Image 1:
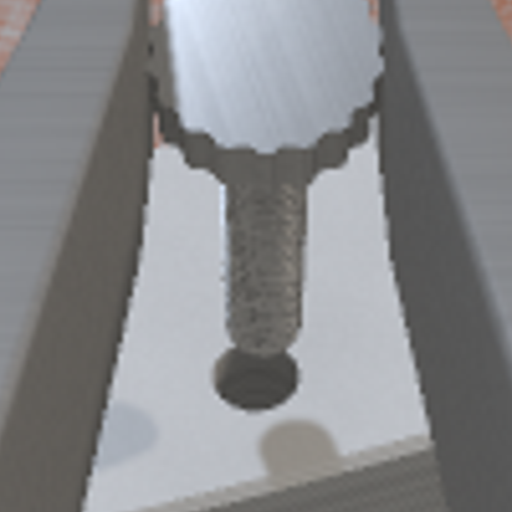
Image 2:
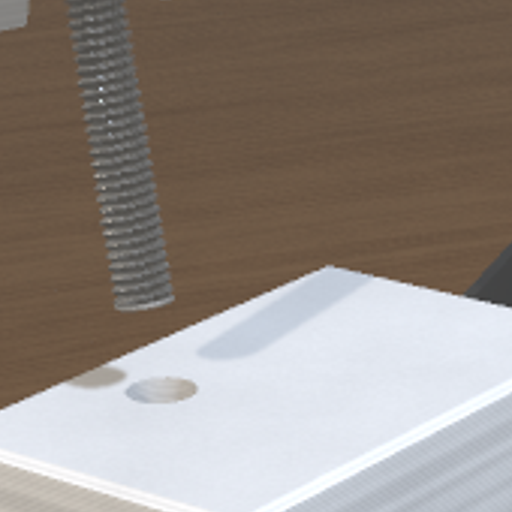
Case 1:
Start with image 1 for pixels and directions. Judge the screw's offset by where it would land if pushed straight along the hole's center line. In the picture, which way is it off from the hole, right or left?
right
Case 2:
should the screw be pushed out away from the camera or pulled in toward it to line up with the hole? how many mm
pushed out away from the camera, 1.4 mm
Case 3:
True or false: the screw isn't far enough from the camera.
True
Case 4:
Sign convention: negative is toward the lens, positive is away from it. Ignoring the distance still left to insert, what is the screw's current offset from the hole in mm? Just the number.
-1.4
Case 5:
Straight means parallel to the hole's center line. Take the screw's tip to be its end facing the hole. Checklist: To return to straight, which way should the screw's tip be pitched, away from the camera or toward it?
The tip should be pitched 11° toward the camera.
